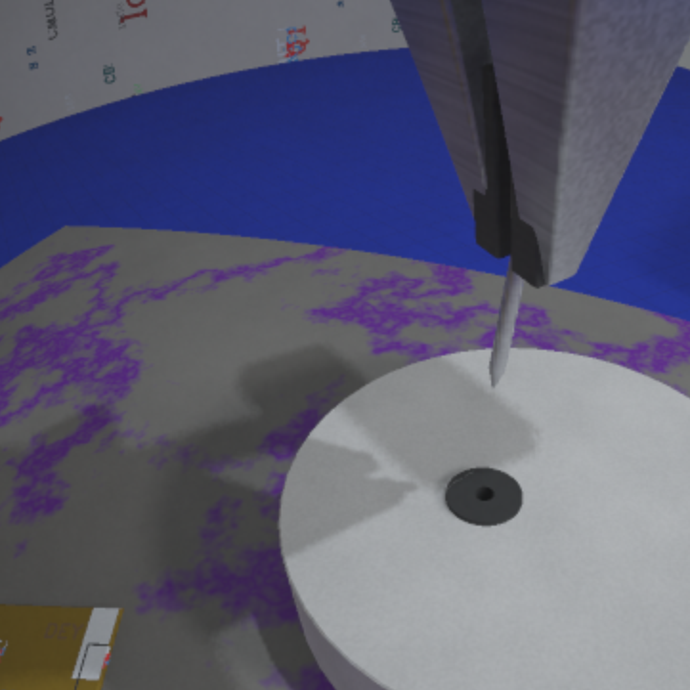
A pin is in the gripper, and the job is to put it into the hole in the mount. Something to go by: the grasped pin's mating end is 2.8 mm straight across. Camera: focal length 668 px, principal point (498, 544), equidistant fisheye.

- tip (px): (493, 388)
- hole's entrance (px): (484, 493)
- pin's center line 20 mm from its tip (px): (513, 285)
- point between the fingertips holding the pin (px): (525, 257)
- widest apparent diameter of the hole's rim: 20 px
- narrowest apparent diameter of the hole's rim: 14 px
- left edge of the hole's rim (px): (474, 492)
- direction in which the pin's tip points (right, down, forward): [-0.16, 0.62, 0.77]
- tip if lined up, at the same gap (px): (492, 386)
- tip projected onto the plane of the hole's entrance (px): (484, 495)
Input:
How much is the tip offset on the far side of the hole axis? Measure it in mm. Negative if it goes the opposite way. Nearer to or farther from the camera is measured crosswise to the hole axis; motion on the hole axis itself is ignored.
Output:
-0.4
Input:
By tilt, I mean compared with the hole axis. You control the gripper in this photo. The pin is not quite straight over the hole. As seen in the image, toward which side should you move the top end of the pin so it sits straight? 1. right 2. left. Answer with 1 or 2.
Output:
2
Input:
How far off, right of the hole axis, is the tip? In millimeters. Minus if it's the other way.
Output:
0.1
